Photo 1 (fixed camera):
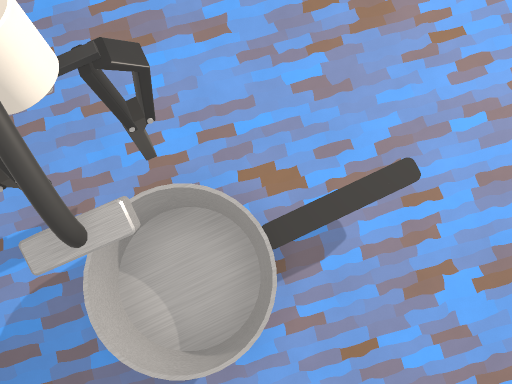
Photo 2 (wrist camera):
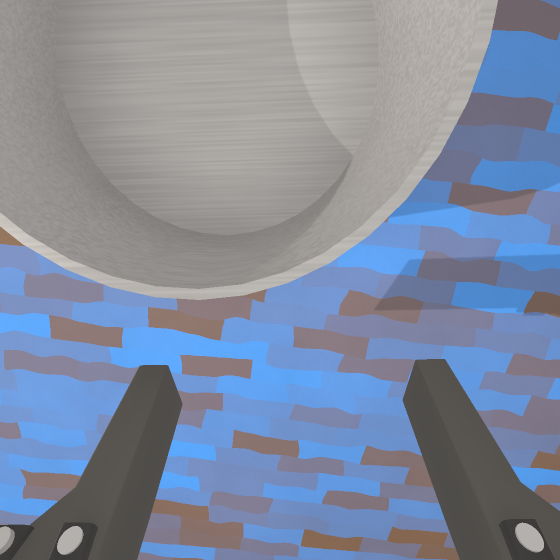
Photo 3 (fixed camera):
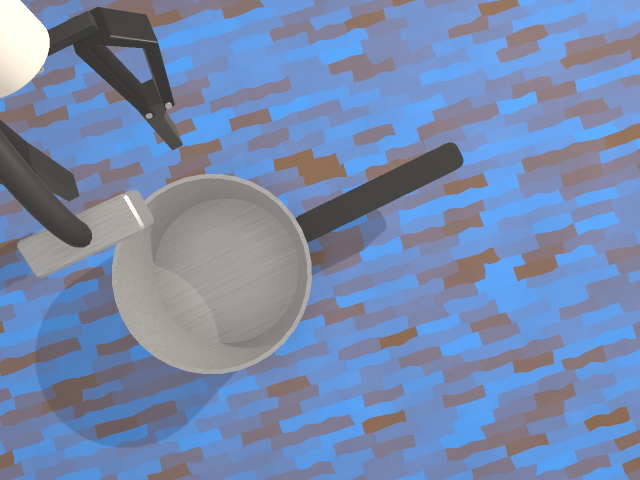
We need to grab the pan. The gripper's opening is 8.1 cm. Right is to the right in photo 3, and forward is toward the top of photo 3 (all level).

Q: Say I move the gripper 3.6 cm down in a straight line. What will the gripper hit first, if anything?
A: Nothing
